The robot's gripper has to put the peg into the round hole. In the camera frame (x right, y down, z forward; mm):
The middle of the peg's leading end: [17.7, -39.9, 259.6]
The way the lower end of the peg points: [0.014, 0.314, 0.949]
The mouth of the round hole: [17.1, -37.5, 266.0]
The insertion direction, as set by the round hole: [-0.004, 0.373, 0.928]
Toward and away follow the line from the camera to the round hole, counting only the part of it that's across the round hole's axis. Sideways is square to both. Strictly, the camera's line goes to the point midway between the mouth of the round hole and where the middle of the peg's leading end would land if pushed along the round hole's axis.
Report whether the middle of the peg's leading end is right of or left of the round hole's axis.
right
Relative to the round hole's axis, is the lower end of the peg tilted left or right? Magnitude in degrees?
1° right
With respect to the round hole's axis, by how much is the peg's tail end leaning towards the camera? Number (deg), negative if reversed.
4
